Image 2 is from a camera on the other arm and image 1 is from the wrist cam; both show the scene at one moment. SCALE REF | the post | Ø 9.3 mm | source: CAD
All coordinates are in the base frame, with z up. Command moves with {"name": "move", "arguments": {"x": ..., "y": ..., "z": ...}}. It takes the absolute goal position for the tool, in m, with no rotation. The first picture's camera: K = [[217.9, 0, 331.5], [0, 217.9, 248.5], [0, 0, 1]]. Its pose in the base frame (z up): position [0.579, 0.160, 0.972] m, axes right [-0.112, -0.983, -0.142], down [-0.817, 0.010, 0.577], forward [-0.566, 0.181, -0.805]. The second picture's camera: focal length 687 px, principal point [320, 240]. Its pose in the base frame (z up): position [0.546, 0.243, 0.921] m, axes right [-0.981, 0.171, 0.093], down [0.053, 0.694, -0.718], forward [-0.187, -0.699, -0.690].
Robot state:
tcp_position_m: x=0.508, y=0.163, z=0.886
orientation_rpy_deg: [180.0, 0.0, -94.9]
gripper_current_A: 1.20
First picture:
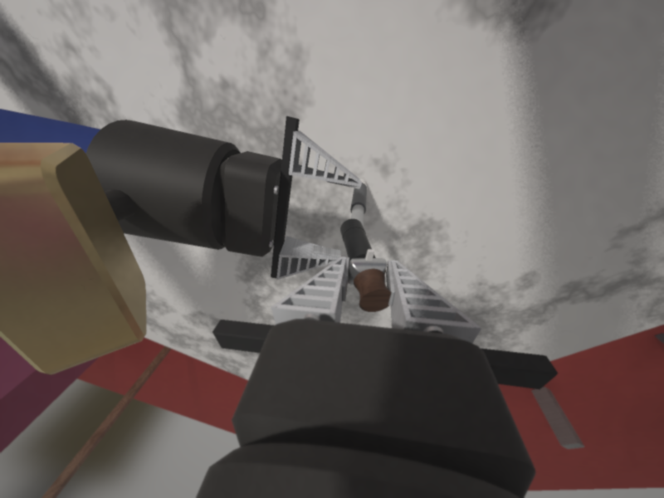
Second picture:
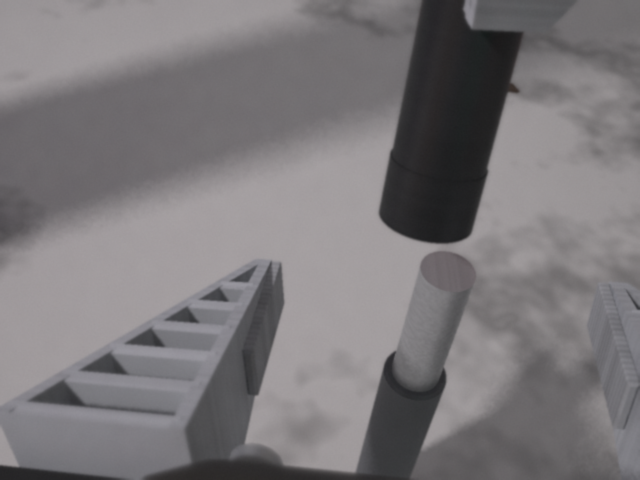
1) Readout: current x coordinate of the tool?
0.508 m
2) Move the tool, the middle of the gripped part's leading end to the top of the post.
{"name": "move", "arguments": {"x": 0.501, "y": 0.161, "z": 0.873}}
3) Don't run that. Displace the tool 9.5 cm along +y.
{"name": "move", "arguments": {"x": 0.508, "y": 0.258, "z": 0.886}}
